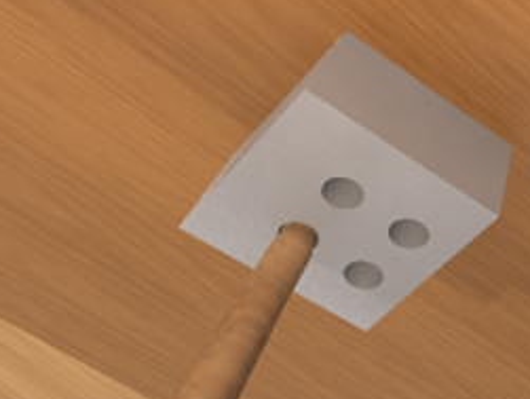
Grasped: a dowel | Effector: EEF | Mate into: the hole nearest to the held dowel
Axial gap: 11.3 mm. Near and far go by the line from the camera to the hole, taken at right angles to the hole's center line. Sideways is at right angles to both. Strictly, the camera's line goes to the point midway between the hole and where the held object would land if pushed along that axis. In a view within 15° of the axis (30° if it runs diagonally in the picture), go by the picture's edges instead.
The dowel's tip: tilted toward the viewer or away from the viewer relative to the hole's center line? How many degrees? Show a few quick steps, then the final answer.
If it were straight, the dowel would be seen about 52° from end-on
It's seen about 56° from end-on
Its tail end leans 56 - 52 = 4° away from the viewer, so its tip points toward the viewer
So: Toward, 4°
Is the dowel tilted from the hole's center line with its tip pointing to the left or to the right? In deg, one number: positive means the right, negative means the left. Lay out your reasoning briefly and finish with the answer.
Tip at [300, 235]
20 mm back along its center line: [237, 340]
If it were straight, that would be at [245, 338]
The difference has a component of 6.4 px to the left
At about 6.4 px/mm, that's 6.4 / 6.4 = 1.0 mm
Its tail end leans asin(1.0 / 20) = 3° that way, so its tip points to the right
So: +3
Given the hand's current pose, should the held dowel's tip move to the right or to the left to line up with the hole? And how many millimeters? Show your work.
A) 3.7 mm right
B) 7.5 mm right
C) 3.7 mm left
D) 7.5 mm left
Tip at [300, 235], hole at [342, 193]
Gap along the axis ≈ 11.3 mm
Pushed straight in, it lands at [324, 190]
Its miss has a component of 18.2 px to the left
Scale that way ≈ 4.93 px/mm
Offset = 18.2 / 4.93 = 3.7 mm
So: A
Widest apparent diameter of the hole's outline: 44 px
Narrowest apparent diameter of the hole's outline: 32 px
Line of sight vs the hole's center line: 49°
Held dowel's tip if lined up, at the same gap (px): [320, 238]
